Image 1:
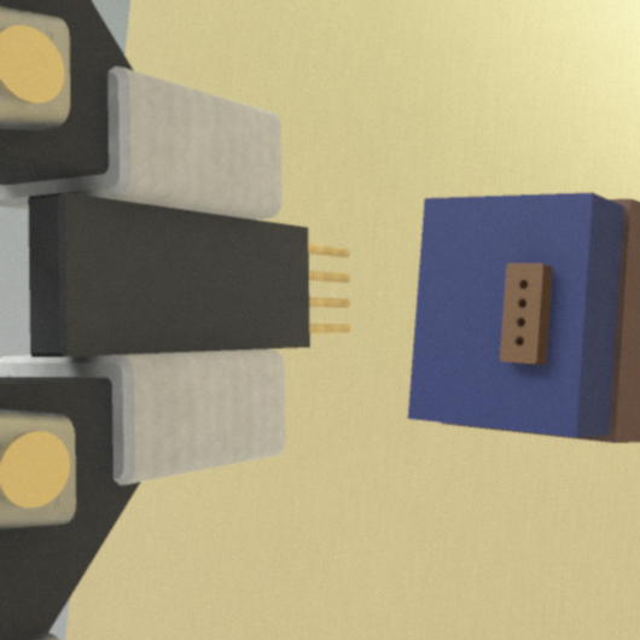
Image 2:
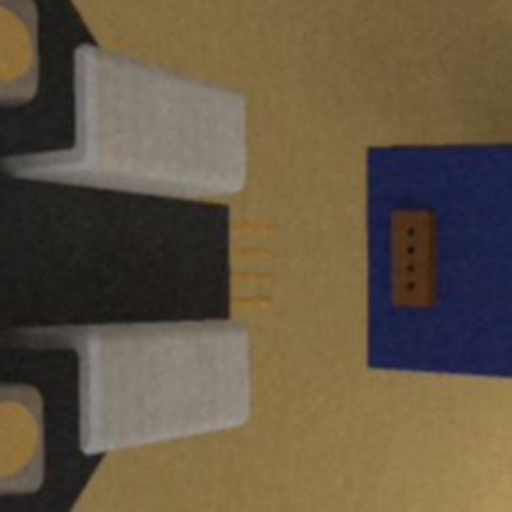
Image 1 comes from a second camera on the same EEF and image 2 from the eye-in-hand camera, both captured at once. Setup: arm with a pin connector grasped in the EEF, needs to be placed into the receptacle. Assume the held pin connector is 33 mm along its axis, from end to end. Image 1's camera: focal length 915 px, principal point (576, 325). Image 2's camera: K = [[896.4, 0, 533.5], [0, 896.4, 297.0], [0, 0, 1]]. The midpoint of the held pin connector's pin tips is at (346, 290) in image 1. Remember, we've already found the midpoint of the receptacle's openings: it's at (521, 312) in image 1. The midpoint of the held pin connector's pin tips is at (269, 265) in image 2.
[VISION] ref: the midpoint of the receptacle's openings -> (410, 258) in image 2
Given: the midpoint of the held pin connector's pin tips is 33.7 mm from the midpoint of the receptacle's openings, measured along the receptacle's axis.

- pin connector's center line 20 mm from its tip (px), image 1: (193, 282)
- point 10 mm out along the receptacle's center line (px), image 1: (479, 305)
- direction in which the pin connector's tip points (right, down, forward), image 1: [0.39, 0.00, 0.92]
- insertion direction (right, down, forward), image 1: [0.47, 0.07, 0.88]
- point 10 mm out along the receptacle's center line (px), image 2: (376, 261)
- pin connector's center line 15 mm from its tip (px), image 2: (158, 260)
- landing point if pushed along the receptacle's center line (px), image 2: (410, 254)
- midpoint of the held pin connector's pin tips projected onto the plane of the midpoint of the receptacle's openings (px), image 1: (520, 317)

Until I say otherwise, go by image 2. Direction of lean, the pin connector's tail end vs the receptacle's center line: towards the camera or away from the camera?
away

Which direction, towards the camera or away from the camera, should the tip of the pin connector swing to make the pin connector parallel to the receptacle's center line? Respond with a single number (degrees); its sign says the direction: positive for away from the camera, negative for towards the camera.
4.6

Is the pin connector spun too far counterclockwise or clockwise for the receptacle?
Counterclockwise

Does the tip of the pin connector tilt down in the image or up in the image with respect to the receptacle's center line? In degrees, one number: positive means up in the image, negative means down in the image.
-4.6

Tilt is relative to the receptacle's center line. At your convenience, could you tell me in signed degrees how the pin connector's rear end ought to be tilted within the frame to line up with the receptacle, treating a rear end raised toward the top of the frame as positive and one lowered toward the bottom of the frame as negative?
-4.6°

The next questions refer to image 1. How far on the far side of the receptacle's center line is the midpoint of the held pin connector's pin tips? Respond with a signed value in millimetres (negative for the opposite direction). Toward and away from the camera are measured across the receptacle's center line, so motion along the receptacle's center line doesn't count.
0.0
